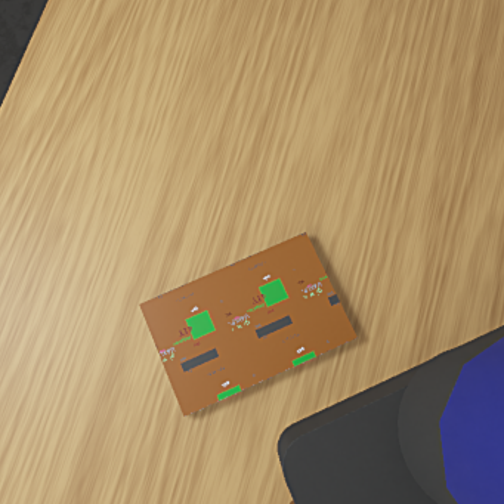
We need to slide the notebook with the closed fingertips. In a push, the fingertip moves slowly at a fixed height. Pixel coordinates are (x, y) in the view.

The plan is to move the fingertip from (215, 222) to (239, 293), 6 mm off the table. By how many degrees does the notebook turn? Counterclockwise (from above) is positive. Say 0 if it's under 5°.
0
